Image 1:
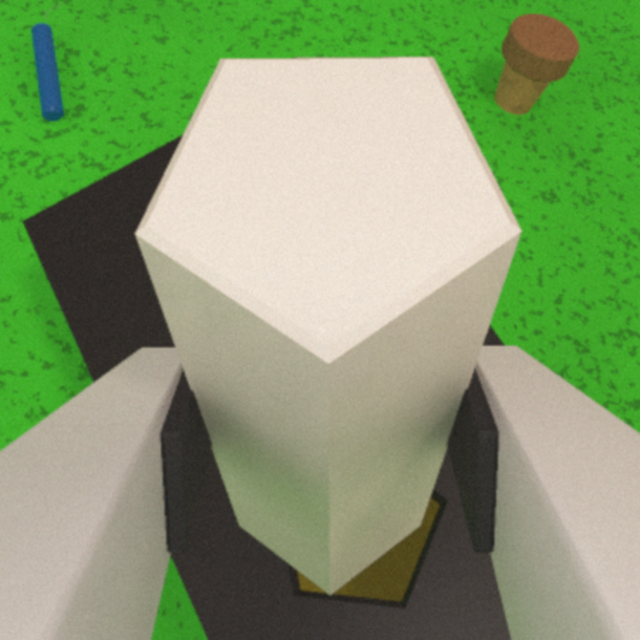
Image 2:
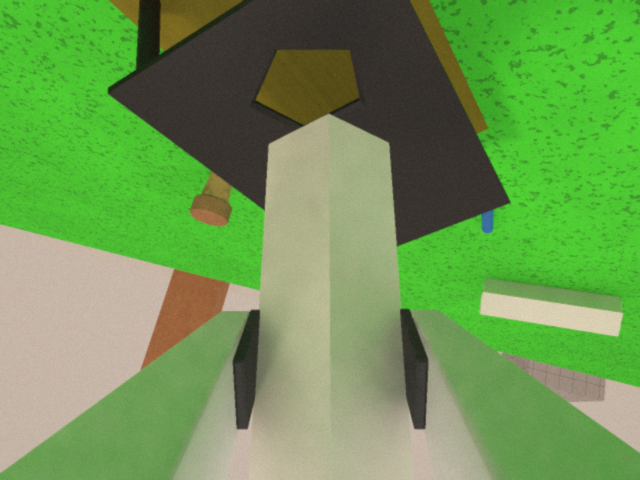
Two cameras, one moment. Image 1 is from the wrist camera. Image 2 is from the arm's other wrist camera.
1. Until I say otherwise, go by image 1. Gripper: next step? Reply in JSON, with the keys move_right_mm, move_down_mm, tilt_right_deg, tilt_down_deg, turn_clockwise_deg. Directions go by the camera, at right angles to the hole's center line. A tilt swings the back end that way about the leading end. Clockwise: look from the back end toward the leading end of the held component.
{"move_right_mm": 1.5, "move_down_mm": -0.4, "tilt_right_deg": -8, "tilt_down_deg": 2, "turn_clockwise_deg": -29}
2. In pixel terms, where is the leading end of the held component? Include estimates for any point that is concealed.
(329, 497)
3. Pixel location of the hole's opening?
(356, 521)
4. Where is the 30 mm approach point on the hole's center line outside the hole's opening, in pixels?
(328, 471)
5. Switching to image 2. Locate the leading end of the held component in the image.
(328, 152)
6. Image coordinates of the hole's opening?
(310, 91)
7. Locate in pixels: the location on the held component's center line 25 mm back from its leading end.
(329, 263)
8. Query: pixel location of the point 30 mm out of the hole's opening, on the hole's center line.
(329, 201)
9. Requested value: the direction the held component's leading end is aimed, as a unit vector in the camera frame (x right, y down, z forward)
[0.00, -0.88, 0.48]
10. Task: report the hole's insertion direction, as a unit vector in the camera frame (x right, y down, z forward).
[-0.13, -0.85, 0.51]
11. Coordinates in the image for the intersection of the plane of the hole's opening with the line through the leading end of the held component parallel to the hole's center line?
(317, 88)
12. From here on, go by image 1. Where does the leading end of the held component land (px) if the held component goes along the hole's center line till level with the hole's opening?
(346, 524)
